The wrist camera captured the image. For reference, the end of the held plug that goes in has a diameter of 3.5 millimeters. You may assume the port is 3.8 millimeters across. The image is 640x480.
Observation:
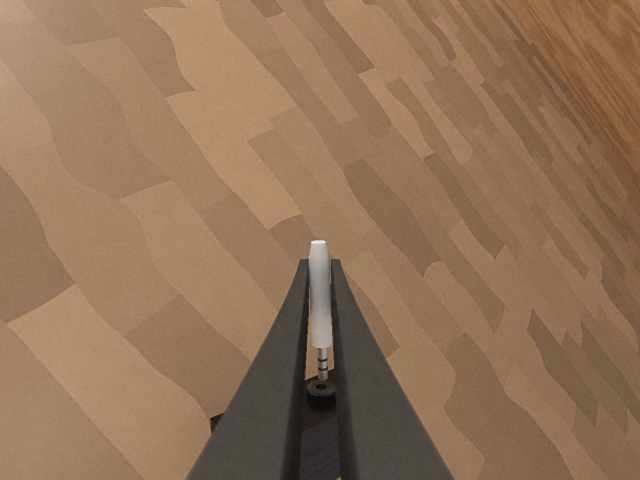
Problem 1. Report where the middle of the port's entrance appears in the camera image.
(321, 386)
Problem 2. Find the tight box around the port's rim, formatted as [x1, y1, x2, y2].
[315, 384, 326, 389]
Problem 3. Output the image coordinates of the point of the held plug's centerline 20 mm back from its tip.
(321, 327)
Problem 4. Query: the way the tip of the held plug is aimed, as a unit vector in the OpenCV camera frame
[0.03, 0.97, 0.26]
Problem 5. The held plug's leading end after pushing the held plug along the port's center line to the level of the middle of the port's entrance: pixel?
(323, 384)
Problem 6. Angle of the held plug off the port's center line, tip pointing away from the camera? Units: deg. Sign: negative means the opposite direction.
5
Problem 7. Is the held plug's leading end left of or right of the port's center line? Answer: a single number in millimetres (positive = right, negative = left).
1
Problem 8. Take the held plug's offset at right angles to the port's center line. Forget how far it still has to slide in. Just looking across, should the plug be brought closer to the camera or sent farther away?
closer
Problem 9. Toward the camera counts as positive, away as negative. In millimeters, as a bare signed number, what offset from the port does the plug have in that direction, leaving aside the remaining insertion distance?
-2
